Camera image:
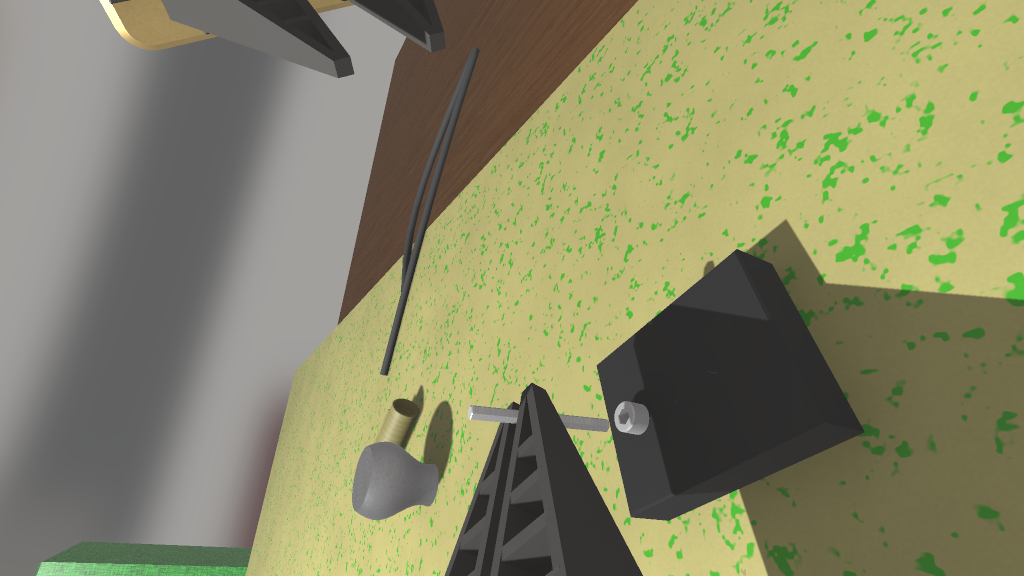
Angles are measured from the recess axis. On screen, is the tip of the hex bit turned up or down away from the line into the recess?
up

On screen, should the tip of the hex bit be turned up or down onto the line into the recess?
down

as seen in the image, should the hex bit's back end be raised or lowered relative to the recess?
it should be raised.

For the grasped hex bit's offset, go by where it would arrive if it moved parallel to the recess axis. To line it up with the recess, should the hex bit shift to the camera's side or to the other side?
the other side

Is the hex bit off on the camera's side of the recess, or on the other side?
the camera's side

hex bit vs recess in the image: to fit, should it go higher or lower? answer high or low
high

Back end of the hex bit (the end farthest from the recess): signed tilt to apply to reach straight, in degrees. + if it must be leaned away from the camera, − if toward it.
-7°

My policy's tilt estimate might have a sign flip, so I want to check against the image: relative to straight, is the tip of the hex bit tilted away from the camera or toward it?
The tip is tilted toward the camera.
